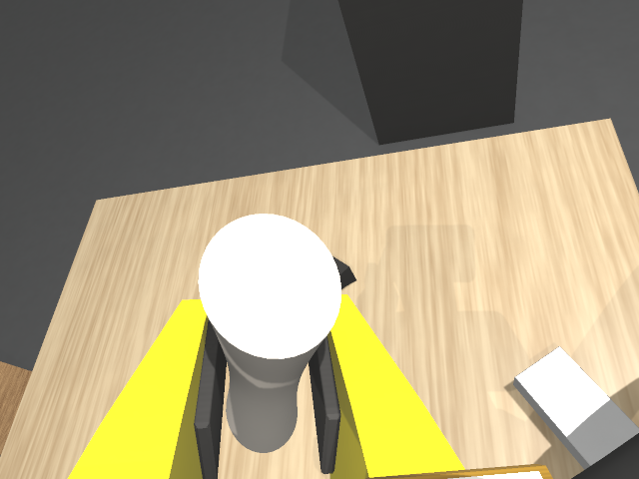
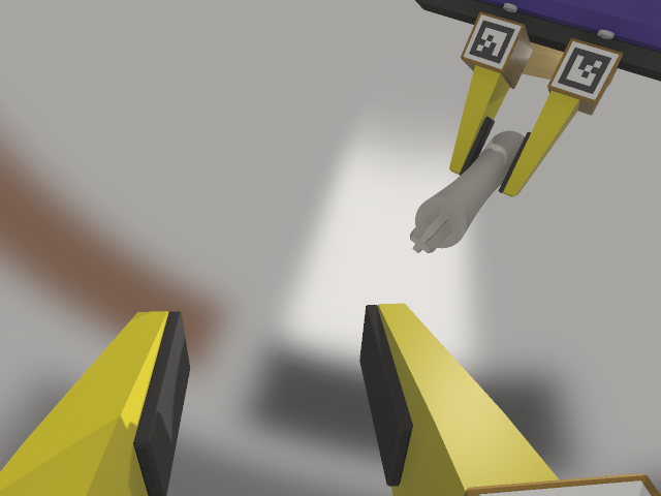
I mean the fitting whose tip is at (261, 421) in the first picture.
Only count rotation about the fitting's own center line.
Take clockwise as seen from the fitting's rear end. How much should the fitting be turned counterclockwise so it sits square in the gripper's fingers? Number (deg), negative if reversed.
-14
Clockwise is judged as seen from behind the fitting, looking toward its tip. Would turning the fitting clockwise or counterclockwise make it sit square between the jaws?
Clockwise
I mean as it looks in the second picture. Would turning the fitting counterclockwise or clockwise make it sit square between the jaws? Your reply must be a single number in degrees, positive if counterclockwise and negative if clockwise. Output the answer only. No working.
14
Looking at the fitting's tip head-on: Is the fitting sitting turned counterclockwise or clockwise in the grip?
Clockwise
